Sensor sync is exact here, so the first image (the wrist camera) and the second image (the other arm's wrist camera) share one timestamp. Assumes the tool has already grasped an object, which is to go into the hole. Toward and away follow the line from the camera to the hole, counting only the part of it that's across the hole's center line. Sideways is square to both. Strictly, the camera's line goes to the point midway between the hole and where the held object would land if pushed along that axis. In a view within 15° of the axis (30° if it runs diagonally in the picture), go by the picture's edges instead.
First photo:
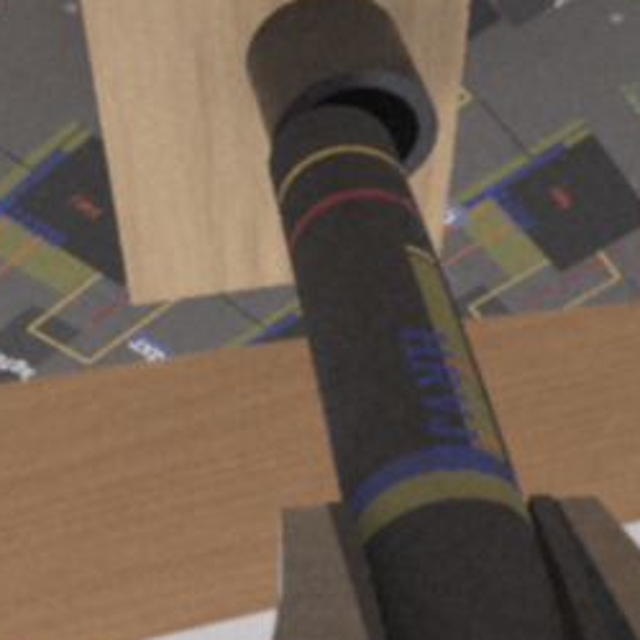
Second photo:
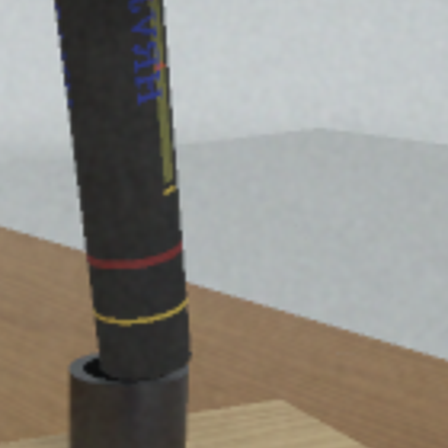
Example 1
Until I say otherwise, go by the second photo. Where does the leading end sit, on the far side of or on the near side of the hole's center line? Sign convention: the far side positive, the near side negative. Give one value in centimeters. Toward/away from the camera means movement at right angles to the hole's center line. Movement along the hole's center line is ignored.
-0.18
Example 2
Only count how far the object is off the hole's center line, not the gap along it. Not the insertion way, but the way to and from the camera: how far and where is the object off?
1.8 mm too close to the camera
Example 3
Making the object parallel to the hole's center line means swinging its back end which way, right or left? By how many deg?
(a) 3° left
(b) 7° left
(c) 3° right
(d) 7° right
d
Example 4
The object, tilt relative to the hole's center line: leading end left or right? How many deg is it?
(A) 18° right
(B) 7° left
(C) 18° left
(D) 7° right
D
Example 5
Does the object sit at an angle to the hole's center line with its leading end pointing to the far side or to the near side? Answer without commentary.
far side
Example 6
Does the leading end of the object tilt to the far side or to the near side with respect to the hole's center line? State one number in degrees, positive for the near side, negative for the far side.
-7
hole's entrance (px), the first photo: (356, 138)
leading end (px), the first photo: (331, 160)
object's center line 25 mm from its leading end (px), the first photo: (384, 334)
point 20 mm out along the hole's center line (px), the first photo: (412, 294)
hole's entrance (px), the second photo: (128, 367)
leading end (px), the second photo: (145, 360)
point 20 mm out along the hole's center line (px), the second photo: (131, 204)
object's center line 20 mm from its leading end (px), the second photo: (129, 200)
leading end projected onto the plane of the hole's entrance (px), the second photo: (145, 371)
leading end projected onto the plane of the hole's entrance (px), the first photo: (328, 150)
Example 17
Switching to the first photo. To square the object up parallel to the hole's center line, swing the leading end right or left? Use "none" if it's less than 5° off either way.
none
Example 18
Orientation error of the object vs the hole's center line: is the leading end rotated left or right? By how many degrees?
0°
